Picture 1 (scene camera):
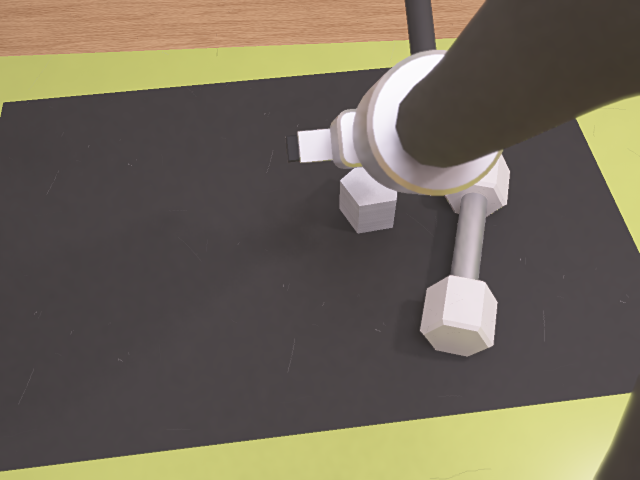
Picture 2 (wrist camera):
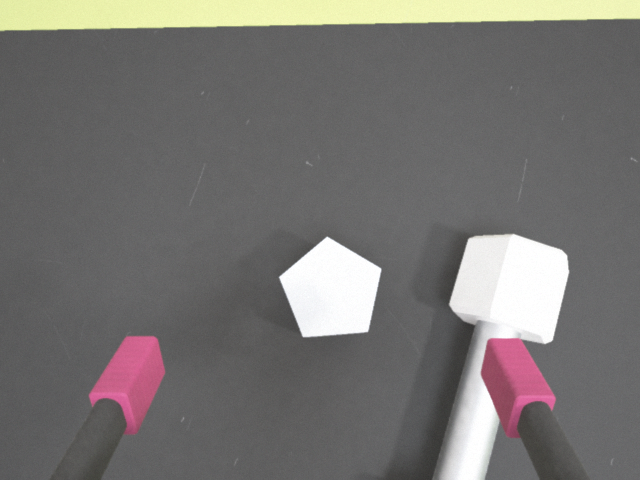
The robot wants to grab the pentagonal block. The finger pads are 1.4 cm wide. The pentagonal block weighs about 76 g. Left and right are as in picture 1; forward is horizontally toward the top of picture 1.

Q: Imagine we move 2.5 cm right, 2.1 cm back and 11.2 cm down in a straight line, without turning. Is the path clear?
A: No
